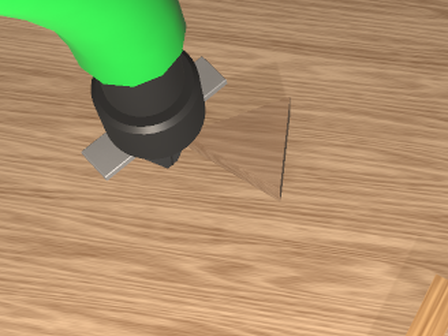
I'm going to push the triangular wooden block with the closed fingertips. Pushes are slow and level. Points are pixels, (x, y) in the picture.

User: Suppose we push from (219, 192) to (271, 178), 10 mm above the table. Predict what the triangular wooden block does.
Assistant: It slides, and turns counterclockwise by about 25° (seen from above).
